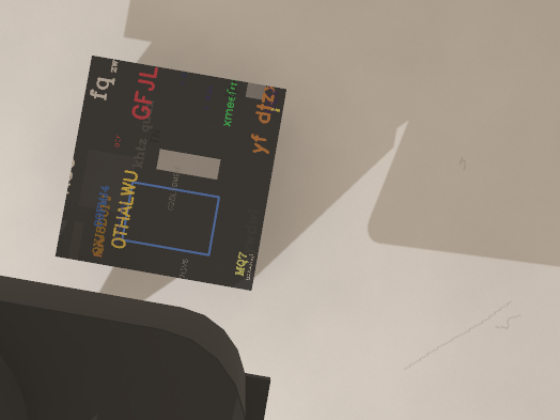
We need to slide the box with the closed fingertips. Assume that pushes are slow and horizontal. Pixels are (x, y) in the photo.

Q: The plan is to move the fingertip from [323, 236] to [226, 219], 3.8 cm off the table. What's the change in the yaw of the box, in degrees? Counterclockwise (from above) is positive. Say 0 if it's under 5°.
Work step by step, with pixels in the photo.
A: In the photo, it goes mostly left.
The center of mass is at [178, 178].
The push's line passes below the center of mass.
Pushing left, below the center of mass, turns it clockwise.
Answer: -8
